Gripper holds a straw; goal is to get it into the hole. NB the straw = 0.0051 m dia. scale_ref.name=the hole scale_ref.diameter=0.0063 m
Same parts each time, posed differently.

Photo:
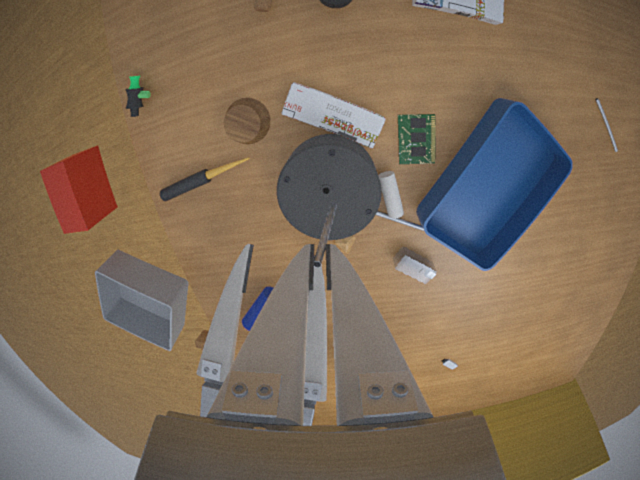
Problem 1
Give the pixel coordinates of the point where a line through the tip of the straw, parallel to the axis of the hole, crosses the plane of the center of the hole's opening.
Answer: (334, 197)
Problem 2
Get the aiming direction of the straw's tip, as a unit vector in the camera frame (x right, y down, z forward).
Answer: [0.16, -0.55, 0.82]

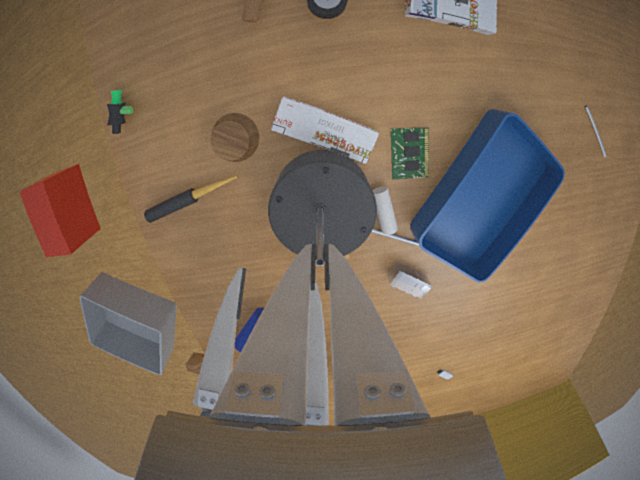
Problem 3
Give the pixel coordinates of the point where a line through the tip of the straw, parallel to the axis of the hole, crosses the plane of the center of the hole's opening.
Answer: (319, 209)
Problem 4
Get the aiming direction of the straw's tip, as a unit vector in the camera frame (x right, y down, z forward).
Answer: [0.00, -0.48, 0.88]

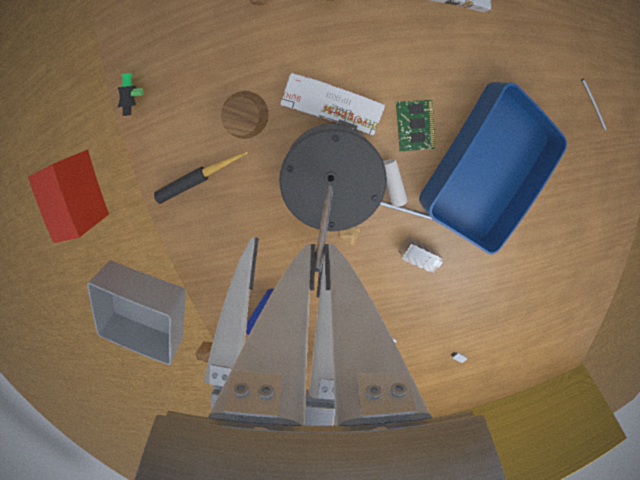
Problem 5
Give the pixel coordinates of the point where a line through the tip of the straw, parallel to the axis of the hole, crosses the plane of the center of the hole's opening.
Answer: (329, 181)
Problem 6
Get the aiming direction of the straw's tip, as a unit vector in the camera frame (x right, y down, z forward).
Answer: [0.12, -0.74, 0.66]
